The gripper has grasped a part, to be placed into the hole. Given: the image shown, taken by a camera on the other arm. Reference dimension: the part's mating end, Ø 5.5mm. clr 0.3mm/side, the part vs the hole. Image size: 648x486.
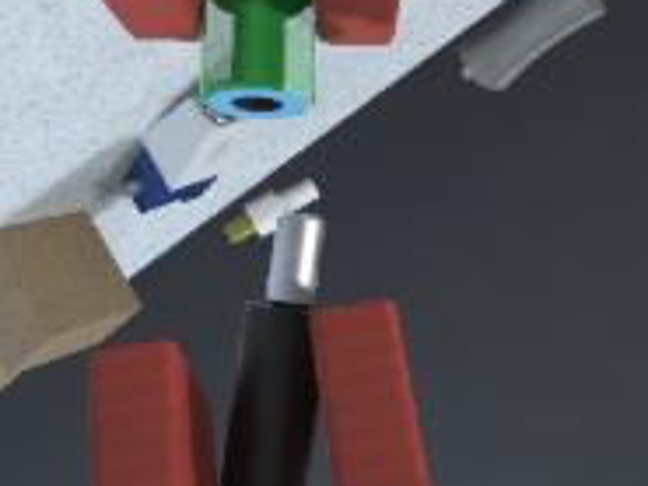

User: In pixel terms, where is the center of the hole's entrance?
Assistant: [257, 104]
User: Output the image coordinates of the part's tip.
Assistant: [302, 213]
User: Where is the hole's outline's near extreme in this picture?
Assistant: [256, 95]
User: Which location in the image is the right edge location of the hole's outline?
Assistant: [284, 105]
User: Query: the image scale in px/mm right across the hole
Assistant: 8.7
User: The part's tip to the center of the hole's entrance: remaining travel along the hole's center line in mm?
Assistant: 12.6 mm
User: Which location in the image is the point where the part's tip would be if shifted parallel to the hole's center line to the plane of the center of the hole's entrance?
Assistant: [304, 108]
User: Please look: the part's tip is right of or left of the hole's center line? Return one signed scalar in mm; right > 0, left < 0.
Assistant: 5.5
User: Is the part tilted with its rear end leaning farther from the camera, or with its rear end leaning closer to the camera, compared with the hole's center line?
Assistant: farther
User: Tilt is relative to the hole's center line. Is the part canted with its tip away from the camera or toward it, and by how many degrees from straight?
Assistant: Tip toward the camera, 9°
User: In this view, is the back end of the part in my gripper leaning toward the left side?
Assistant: Yes
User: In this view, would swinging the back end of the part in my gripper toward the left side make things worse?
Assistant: Yes
